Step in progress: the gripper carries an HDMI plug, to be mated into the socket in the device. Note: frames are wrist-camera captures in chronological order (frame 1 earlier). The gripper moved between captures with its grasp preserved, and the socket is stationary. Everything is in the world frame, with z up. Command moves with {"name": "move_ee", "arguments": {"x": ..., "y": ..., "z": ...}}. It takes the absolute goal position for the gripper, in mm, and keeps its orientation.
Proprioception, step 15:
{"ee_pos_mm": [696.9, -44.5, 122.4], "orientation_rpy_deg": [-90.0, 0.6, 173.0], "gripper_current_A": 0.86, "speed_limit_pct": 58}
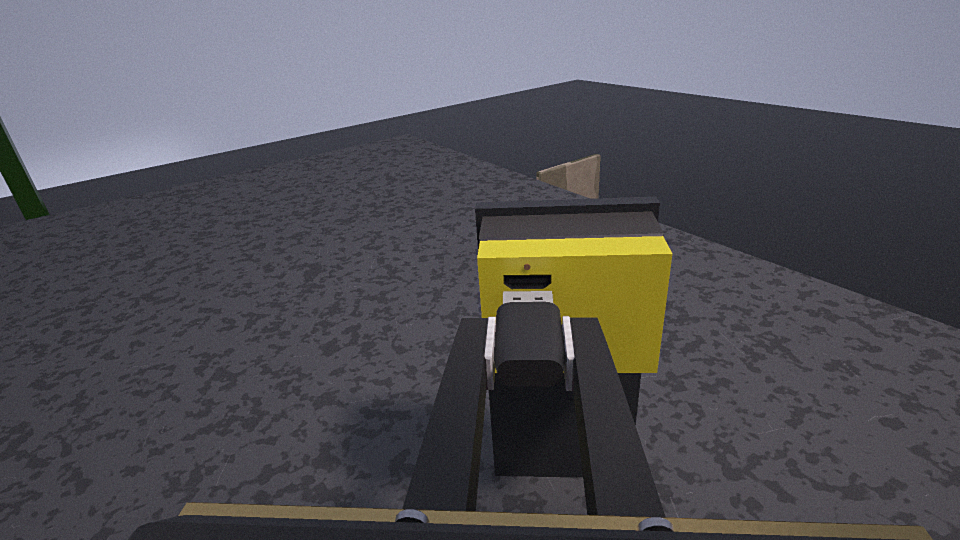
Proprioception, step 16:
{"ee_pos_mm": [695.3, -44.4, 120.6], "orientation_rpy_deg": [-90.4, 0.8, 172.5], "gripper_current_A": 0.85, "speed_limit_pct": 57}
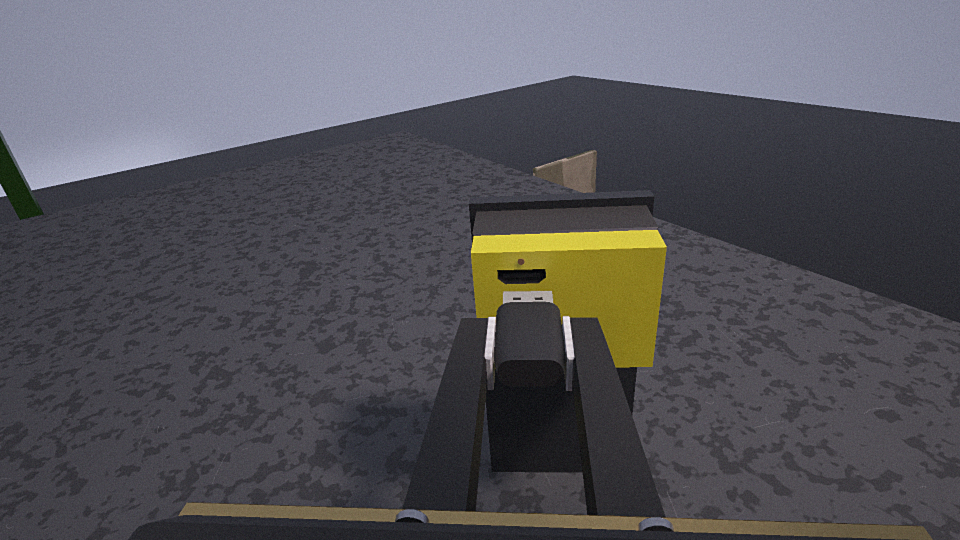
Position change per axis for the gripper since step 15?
[-1.6, 0.1, -1.8]
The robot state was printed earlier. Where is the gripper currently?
[695.3, -44.4, 120.6]
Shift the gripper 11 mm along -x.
{"name": "move_ee", "arguments": {"x": 684.3, "y": -44.4, "z": 120.6}}
